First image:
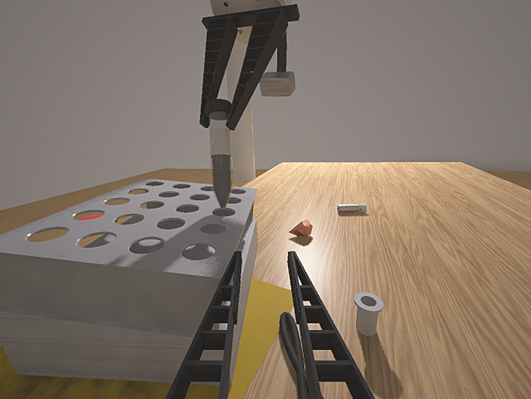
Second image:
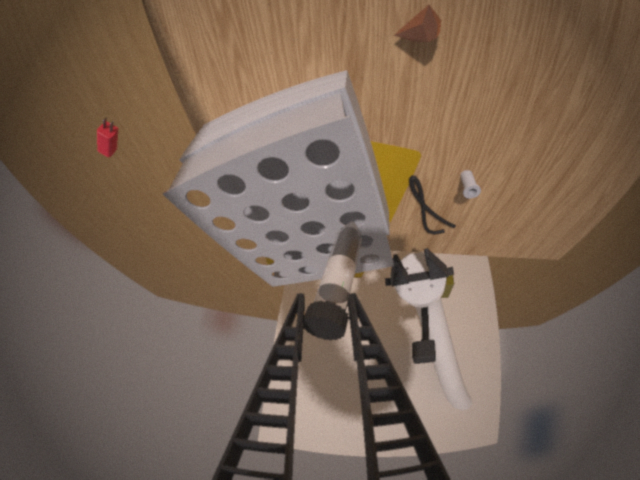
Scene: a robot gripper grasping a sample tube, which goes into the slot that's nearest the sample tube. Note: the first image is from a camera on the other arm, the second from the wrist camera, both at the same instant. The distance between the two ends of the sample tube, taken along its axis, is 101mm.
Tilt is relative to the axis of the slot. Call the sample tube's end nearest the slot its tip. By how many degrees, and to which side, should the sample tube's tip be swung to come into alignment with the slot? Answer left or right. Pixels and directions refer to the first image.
3.5 degrees, left
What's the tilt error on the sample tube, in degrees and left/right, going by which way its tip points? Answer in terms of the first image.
3.5° right
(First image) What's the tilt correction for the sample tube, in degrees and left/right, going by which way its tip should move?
3.5° left
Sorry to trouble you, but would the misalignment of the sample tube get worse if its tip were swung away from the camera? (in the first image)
No
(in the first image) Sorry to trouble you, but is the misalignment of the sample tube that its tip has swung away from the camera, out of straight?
No
